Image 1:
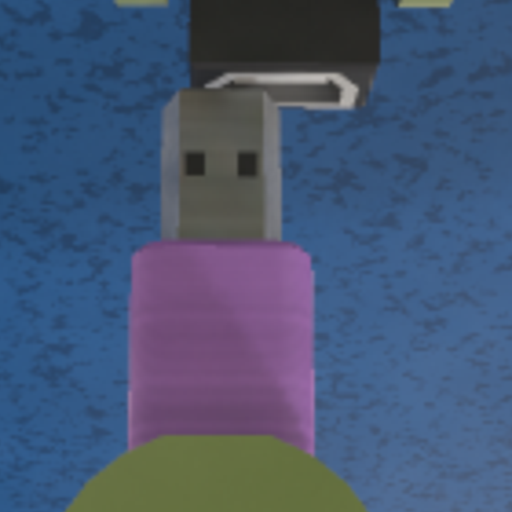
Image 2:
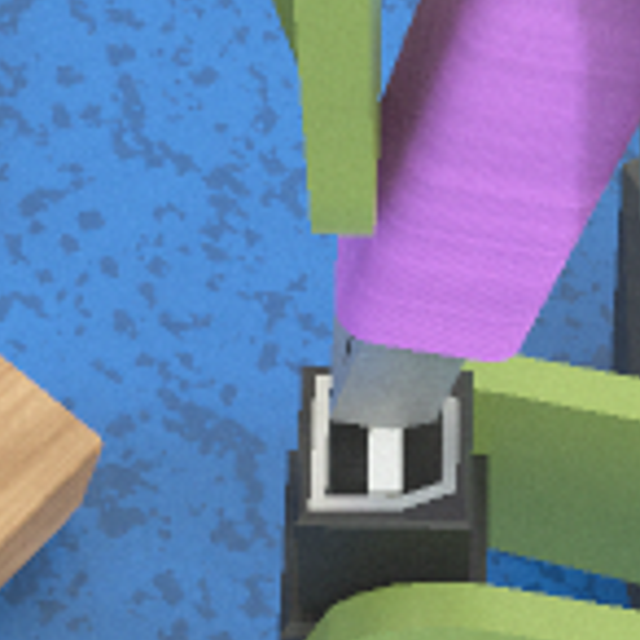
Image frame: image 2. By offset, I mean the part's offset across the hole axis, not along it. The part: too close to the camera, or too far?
Too far
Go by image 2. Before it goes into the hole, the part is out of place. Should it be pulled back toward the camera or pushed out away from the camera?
Pulled back
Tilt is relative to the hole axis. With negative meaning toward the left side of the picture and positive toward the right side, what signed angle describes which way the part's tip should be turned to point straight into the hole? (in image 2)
+14°
